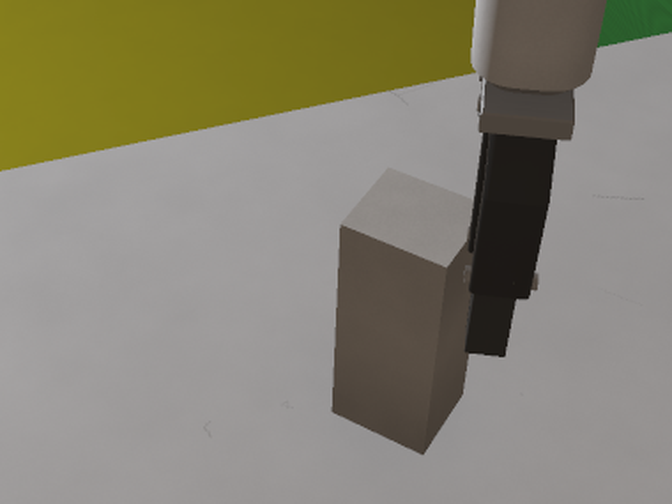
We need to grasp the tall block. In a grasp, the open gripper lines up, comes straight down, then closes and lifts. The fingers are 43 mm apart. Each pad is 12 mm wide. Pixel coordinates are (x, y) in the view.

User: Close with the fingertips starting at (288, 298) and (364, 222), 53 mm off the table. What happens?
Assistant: The fingers miss it, and close on air.
